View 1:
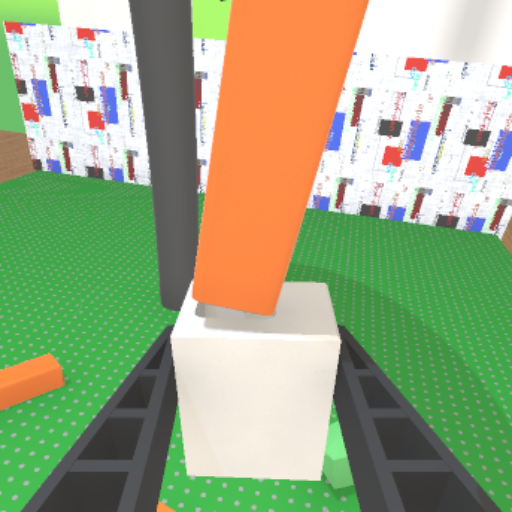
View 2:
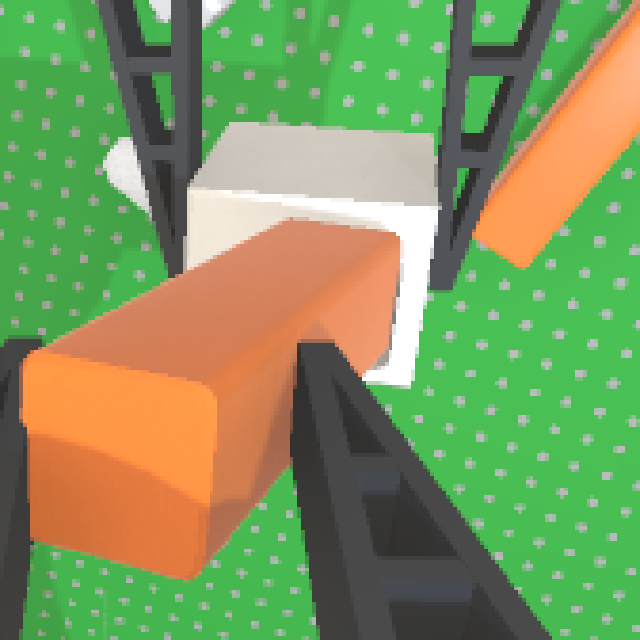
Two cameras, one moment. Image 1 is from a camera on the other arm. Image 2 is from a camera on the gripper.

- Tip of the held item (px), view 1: (235, 287)
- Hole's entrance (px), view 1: (236, 299)
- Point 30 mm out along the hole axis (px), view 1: (235, 211)
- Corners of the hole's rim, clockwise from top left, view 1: (203, 282), (274, 284), (275, 319), (192, 317)
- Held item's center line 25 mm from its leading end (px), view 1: (251, 213)
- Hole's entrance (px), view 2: (333, 308)
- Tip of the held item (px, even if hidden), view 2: (333, 286)
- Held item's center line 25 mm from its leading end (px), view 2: (299, 313)
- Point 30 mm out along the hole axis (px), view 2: (324, 366)
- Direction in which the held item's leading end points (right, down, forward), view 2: [0.41, -0.32, 0.85]
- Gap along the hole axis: 8.4 mm
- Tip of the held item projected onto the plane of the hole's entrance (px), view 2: (336, 272)
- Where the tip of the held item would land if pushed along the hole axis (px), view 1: (236, 311)
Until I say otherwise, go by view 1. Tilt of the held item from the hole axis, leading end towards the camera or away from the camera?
Away
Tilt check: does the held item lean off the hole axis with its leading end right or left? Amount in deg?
11 degrees left
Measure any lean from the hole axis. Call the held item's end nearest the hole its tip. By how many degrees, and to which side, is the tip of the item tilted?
11° to the left
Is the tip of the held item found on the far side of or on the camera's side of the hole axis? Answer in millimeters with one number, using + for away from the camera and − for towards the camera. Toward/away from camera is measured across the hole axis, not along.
-8.3
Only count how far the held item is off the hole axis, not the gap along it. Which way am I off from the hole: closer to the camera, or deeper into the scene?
Closer to the camera.
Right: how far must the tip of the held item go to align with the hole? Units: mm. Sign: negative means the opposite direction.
0.3
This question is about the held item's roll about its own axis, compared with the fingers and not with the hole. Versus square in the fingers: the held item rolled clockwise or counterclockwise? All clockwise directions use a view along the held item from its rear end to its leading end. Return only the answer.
Clockwise
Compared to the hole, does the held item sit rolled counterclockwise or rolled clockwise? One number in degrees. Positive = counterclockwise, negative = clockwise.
0
